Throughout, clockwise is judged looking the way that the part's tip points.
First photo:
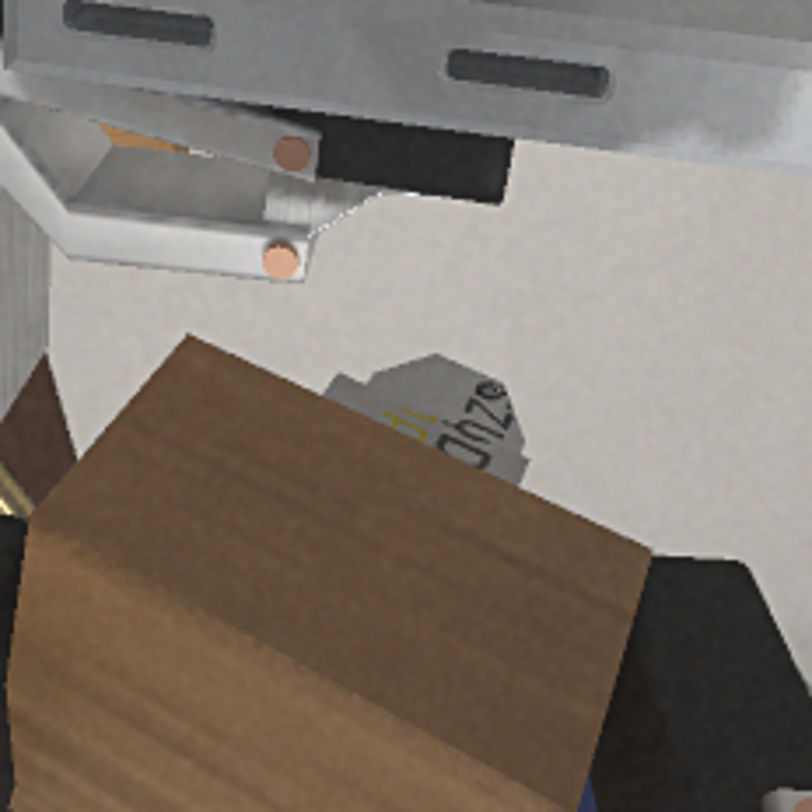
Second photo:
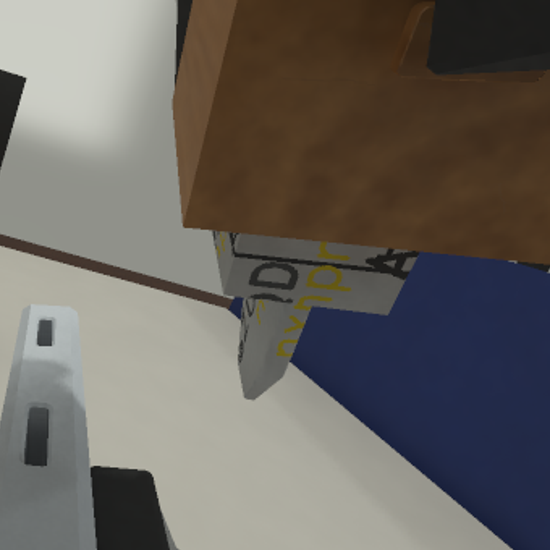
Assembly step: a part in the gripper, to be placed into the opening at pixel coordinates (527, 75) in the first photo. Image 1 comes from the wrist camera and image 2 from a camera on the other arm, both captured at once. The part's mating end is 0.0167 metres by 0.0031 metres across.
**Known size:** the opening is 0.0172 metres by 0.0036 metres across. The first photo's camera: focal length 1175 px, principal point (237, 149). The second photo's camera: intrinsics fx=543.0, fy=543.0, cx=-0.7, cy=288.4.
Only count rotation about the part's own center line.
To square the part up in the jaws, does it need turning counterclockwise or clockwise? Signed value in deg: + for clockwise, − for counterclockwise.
-12
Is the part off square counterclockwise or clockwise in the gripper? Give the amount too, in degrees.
Clockwise, 12°
